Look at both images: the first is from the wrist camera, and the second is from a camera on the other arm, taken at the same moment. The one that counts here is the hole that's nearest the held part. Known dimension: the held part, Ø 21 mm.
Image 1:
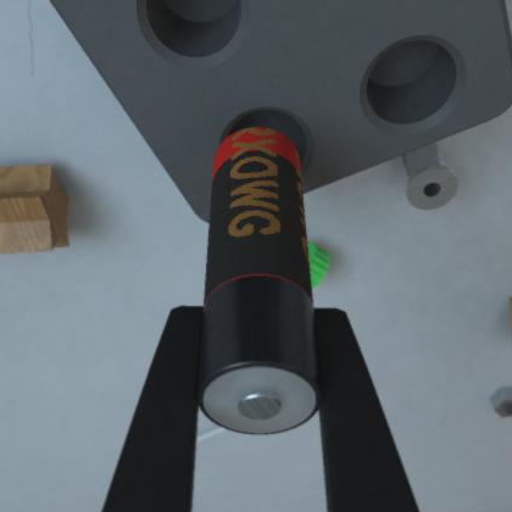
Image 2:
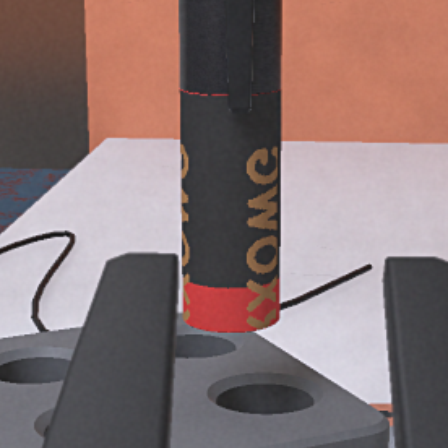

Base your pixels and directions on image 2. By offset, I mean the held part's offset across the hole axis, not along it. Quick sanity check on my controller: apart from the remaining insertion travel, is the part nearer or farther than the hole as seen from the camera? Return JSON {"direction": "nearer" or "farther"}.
{"direction": "nearer"}
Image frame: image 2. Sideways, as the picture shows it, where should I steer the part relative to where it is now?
Further right
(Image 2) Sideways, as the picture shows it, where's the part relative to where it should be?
Too far left
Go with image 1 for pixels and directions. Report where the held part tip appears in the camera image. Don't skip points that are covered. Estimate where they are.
[256, 165]
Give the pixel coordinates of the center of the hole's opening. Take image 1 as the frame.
[266, 151]
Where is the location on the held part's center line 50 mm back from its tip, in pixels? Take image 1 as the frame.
[258, 315]
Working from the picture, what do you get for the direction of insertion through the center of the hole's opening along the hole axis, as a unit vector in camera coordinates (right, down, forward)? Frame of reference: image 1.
[0.02, -0.74, 0.67]
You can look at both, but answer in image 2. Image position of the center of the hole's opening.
[265, 392]
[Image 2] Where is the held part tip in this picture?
[231, 318]
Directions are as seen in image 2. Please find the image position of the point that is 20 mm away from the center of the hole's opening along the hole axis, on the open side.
[265, 306]
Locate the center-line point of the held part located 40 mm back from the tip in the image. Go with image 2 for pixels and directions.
[230, 135]
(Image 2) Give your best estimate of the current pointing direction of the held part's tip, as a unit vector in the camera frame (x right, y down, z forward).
[0.00, 0.96, 0.30]
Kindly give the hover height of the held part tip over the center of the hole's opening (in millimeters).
18.2 mm
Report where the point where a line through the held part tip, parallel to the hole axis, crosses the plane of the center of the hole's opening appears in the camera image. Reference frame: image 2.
[231, 397]
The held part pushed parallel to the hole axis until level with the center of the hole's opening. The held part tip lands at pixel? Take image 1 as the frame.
[256, 126]
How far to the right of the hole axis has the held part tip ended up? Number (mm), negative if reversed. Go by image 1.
-2.6
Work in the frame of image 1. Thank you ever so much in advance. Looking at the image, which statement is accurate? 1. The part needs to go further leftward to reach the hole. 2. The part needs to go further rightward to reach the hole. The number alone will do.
2
